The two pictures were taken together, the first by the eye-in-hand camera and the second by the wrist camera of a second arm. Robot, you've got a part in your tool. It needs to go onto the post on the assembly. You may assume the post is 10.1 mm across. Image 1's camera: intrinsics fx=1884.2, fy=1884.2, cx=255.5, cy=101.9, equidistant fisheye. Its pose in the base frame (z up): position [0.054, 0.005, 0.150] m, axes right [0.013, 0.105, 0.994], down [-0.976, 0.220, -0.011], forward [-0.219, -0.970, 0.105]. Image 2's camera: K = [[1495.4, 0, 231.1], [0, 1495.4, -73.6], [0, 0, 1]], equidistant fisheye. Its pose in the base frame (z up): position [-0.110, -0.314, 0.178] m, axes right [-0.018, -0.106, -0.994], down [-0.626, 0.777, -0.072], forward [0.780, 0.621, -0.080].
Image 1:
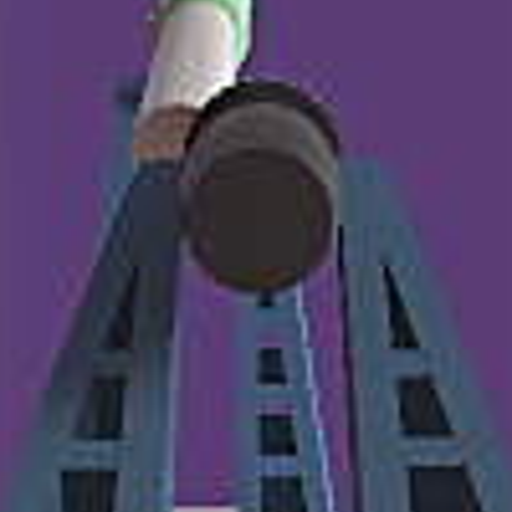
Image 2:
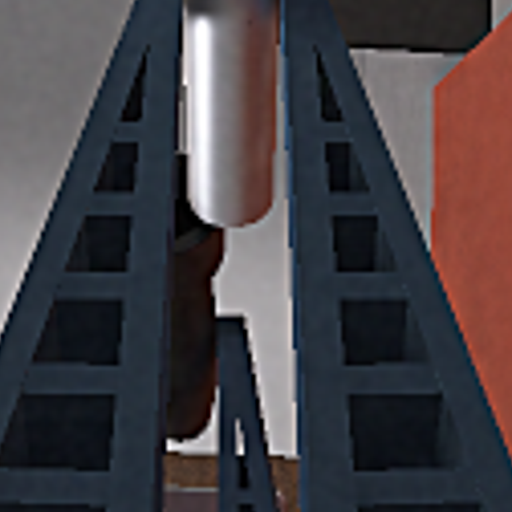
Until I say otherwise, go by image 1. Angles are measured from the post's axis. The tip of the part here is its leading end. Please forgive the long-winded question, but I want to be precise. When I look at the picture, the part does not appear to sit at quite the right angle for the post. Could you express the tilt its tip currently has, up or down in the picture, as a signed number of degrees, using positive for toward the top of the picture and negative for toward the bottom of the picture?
-10°
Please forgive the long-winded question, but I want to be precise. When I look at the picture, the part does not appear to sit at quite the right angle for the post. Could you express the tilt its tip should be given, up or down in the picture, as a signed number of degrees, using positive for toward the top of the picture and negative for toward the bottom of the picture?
+10°
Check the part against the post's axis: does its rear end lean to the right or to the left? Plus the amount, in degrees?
0°
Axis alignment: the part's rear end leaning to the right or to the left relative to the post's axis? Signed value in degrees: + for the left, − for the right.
0
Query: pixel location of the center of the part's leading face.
[262, 151]
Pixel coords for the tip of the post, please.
[179, 152]
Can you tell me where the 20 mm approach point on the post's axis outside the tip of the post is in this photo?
[170, 205]
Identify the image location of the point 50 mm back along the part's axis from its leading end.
[260, 197]
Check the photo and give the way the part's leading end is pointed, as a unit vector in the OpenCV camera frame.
[0.01, -0.04, 1.00]
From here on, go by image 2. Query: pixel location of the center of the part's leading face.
[161, 201]
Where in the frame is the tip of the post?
[231, 195]
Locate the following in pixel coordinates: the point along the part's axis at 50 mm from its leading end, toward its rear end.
[176, 370]
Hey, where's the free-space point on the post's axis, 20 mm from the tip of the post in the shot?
[231, 296]
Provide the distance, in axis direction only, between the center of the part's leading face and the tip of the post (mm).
1.6 mm
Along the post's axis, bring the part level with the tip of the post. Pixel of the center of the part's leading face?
[161, 192]
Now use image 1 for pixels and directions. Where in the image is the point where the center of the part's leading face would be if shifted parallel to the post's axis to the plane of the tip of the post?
[262, 147]
